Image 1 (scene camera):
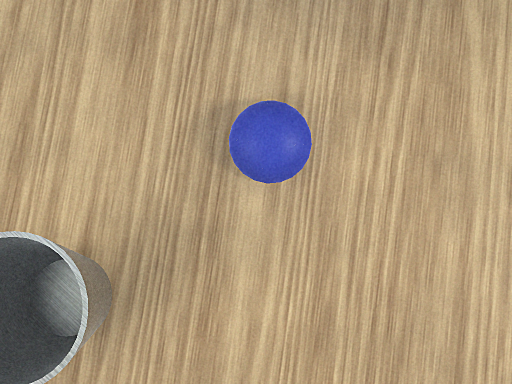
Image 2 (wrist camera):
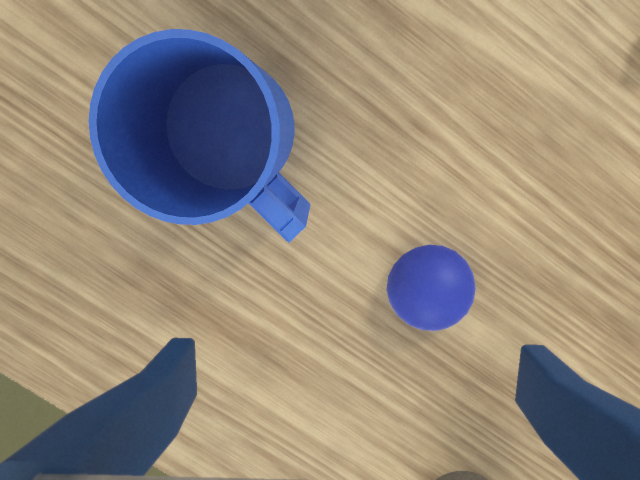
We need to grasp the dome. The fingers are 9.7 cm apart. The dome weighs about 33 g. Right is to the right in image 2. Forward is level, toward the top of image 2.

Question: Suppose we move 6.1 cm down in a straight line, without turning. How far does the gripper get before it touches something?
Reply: All the way
